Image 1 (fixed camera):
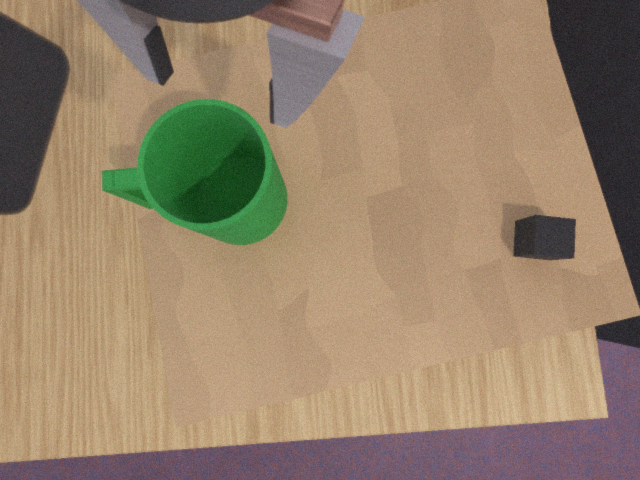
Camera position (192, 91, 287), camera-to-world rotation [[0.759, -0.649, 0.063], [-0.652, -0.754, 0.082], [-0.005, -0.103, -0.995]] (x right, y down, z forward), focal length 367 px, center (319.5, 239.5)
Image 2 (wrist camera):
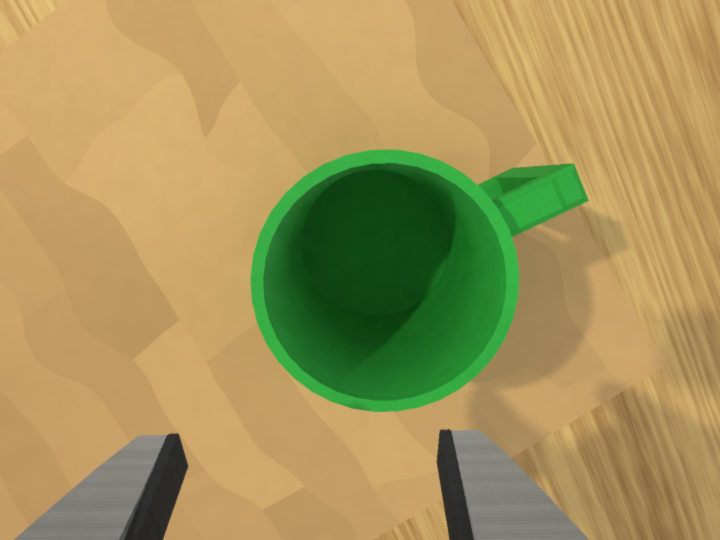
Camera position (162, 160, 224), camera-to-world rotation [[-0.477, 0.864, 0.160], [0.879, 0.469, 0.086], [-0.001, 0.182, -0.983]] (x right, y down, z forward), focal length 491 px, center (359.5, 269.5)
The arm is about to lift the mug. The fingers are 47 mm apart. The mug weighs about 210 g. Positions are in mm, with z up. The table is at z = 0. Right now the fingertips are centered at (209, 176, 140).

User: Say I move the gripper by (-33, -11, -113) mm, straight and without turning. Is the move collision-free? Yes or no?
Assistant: No
